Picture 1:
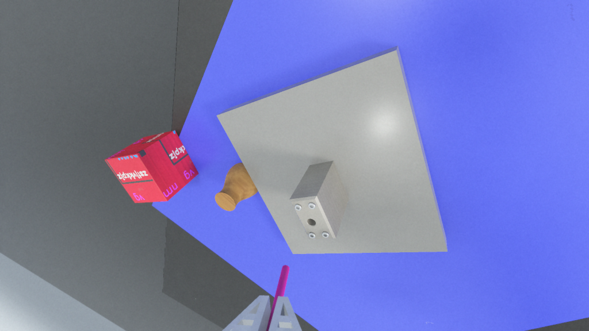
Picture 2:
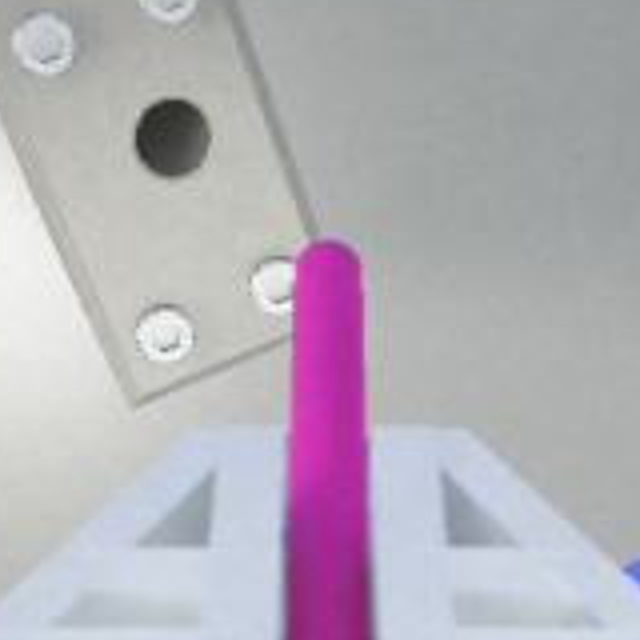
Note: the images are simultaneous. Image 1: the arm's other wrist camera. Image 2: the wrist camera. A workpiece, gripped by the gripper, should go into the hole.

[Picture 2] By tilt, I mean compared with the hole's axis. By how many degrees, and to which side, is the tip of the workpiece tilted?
14° to the right

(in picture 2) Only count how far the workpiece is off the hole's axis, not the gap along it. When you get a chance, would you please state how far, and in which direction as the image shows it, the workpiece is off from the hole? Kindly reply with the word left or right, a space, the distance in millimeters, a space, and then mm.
right 2.7 mm

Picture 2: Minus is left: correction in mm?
-2.7 mm

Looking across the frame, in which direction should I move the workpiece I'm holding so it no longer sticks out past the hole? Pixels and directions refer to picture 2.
To the left.

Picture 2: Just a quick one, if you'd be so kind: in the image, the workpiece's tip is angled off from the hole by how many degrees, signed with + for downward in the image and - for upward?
-13°

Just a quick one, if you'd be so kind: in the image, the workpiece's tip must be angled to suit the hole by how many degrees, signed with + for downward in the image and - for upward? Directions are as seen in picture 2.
+13°

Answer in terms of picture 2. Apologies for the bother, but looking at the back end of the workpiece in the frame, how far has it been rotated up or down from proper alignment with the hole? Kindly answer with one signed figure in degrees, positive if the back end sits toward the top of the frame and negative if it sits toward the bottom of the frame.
-13°
